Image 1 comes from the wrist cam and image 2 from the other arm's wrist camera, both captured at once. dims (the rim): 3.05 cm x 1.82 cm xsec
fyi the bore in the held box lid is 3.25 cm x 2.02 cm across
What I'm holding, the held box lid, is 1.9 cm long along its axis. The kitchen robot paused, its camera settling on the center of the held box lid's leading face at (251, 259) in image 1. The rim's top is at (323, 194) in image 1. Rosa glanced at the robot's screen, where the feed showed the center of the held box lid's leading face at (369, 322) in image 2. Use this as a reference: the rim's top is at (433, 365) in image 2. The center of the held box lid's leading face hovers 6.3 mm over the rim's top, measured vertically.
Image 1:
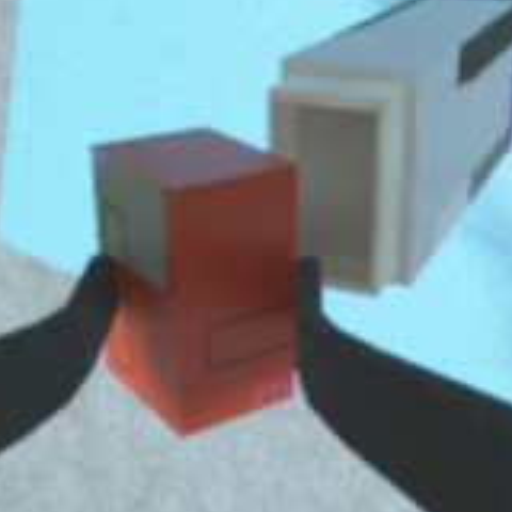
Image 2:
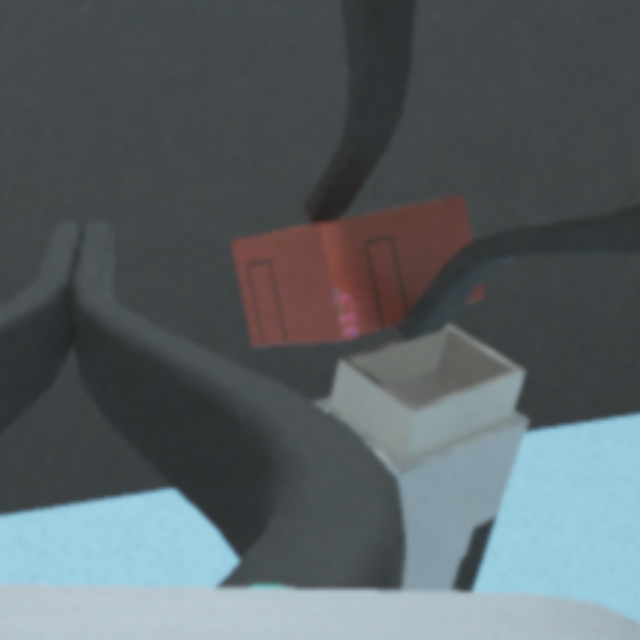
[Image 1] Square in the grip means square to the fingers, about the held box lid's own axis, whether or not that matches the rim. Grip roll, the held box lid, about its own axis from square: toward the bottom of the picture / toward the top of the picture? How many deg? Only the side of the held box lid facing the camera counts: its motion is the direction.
0°
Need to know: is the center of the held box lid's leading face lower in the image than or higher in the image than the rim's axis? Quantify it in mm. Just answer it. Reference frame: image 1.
9.4 mm lower
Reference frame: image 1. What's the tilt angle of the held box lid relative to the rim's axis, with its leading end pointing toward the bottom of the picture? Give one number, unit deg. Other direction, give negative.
0
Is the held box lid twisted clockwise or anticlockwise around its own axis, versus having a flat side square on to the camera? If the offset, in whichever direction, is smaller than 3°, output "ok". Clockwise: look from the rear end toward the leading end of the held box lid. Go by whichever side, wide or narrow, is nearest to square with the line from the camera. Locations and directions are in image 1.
clockwise
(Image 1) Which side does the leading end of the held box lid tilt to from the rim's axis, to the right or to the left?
right
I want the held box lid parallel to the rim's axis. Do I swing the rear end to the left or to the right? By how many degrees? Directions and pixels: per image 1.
32° right
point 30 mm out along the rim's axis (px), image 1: (237, 267)
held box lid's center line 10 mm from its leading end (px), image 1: (193, 274)
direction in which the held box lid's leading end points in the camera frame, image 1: [0.81, -0.22, 0.54]
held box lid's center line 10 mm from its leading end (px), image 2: (358, 268)
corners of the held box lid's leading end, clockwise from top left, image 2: (252, 346), (390, 307), (485, 298), (344, 341)
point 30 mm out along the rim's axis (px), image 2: (474, 217)
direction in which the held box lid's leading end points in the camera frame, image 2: [0.20, 0.98, -0.02]
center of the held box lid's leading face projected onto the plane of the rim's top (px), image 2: (362, 352)
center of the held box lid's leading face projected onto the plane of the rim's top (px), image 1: (267, 244)
